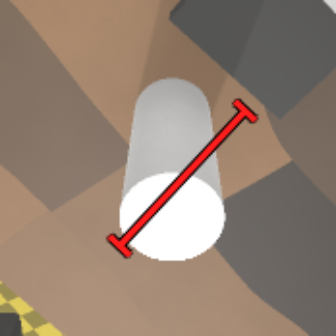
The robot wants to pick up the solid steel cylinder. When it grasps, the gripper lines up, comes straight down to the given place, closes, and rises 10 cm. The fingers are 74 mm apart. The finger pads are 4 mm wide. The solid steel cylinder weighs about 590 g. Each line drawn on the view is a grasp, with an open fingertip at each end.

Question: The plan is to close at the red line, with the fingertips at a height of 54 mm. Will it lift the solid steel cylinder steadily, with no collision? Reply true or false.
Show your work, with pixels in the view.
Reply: Open fingertips: [119, 245] and [245, 110]
Way in: clear.
The fingers overlap it by 31 mm from their tips.
Width at the pads: 33 mm
Once gripped, the pads press on it about 10° from head-on.
Weight: about 590 g
Center of mass: [172, 158], 5 mm horizontally from the middle of where it's gripped
The pads can hold that.
Answer: true
